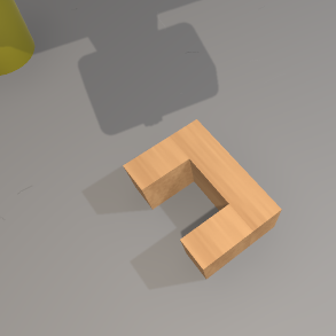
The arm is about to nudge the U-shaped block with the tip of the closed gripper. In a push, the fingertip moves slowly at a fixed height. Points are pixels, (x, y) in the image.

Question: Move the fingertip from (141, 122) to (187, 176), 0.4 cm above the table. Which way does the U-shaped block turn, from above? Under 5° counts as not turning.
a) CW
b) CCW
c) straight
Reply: c
